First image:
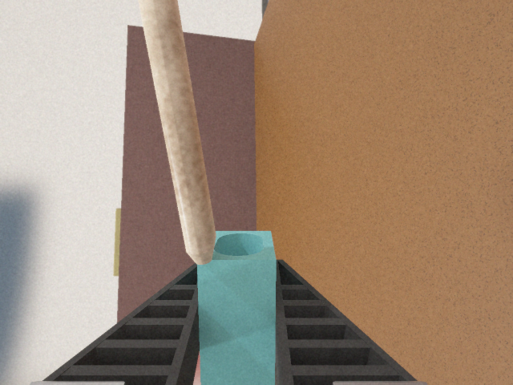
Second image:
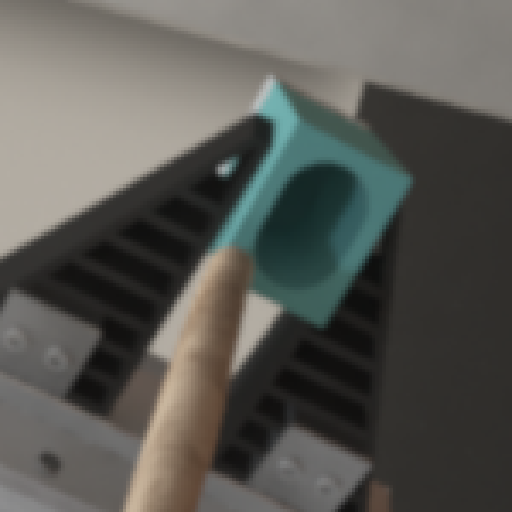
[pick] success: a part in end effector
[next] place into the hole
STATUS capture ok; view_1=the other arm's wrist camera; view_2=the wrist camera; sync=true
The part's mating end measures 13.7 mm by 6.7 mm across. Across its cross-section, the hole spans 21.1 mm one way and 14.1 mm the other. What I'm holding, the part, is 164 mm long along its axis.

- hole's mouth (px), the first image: (239, 243)

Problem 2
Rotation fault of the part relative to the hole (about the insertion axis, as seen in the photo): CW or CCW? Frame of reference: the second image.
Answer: CCW

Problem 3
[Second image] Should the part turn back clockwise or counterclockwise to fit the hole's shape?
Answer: clockwise
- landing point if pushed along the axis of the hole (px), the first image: (204, 259)
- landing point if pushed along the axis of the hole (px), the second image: (224, 276)
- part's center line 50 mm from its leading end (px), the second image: (186, 417)
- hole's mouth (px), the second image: (311, 227)
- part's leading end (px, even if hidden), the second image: (224, 277)
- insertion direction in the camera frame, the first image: [0.00, 0.99, 0.14]
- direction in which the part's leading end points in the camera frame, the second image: [0.16, -0.41, 0.90]
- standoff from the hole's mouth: 0.6 mm
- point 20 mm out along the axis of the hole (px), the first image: (239, 176)
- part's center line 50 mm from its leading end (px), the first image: (166, 42)

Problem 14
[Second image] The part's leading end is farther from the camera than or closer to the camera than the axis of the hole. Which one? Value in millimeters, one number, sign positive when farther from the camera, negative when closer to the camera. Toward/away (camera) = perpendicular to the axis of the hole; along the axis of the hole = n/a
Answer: +3.3

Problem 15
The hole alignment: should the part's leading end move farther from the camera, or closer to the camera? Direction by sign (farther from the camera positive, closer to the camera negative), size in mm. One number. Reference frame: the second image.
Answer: -3.3
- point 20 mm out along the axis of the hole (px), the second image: (329, 266)
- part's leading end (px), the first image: (204, 257)
